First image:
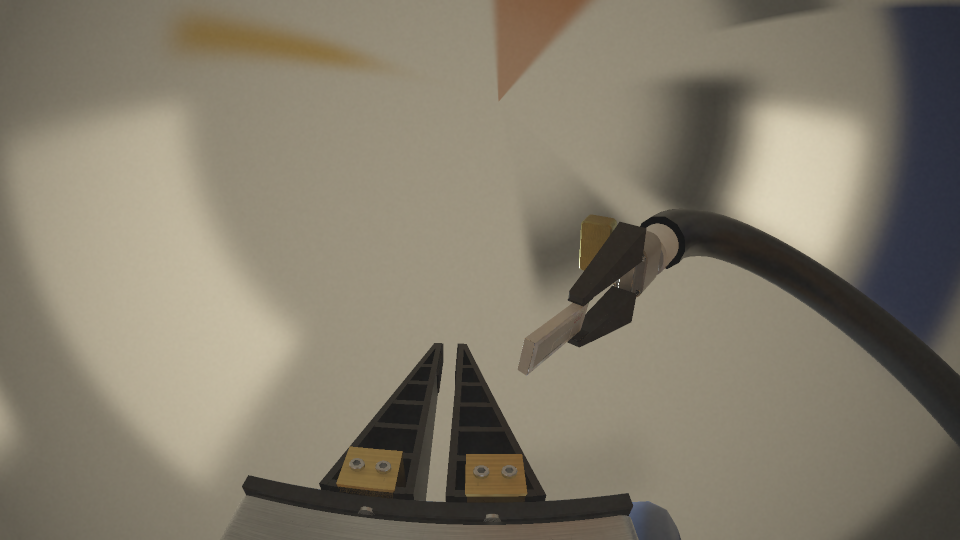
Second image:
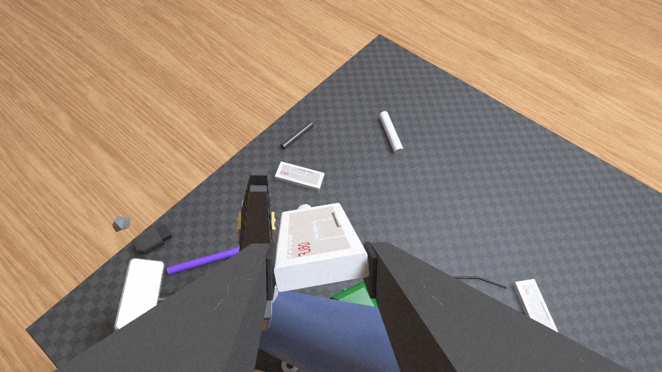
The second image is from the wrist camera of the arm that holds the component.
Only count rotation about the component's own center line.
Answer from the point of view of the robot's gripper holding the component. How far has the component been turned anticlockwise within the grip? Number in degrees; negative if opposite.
+9
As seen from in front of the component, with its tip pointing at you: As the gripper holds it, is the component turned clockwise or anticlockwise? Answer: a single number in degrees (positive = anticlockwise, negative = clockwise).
-9
